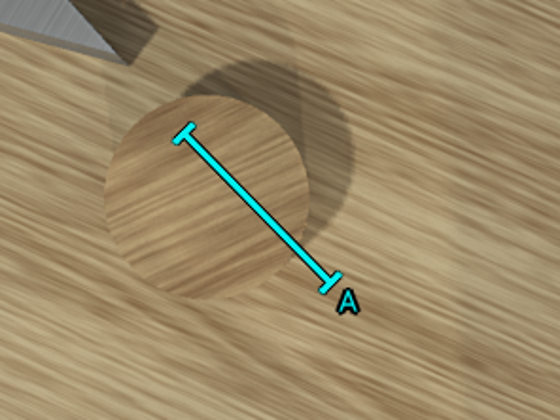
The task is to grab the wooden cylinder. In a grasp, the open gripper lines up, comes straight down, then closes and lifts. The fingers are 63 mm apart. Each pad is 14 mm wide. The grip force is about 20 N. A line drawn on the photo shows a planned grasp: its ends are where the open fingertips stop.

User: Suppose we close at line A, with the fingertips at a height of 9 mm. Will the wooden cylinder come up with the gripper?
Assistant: No
